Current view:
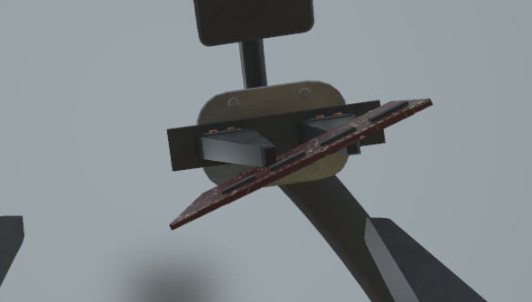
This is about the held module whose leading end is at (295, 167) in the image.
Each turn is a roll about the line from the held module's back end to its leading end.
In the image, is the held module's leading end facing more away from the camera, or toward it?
toward
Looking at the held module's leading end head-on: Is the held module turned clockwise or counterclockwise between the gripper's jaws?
counterclockwise
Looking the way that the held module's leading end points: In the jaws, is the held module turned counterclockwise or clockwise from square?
clockwise
